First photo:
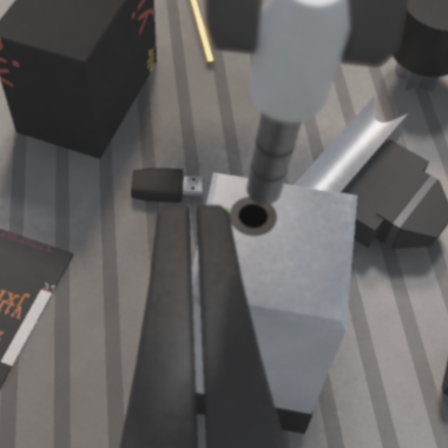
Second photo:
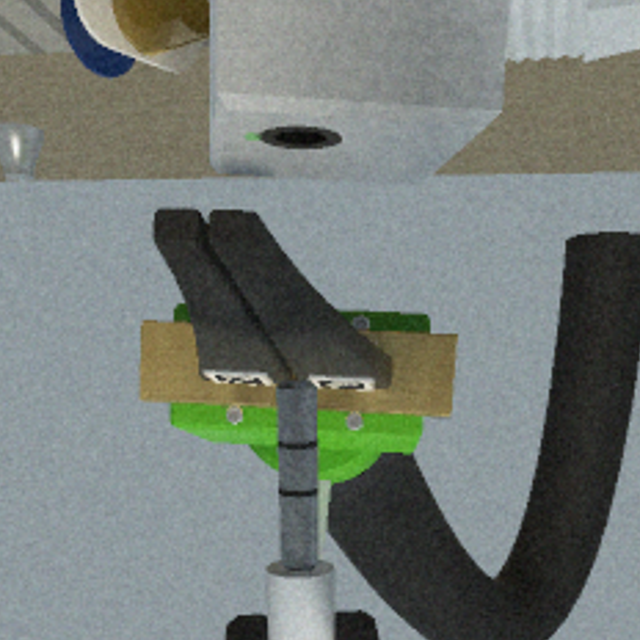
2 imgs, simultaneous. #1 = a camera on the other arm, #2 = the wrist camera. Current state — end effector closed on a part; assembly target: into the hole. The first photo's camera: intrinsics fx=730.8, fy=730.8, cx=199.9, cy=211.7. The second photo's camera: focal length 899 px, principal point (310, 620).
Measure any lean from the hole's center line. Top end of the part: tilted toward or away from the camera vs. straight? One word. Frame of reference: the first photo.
toward
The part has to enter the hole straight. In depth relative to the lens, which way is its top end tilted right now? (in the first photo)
Toward the lens
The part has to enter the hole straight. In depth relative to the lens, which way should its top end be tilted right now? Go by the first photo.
Away from the lens
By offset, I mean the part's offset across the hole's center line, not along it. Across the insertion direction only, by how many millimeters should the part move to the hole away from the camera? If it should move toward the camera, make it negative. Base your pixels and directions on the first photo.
+14.9 mm
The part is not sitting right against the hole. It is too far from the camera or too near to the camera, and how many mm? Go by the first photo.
Too near to the camera, by 14.9 mm.
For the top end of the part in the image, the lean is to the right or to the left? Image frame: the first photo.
right
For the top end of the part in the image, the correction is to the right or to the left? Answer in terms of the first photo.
left
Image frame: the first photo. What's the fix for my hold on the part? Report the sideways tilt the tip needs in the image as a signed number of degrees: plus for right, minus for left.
3°
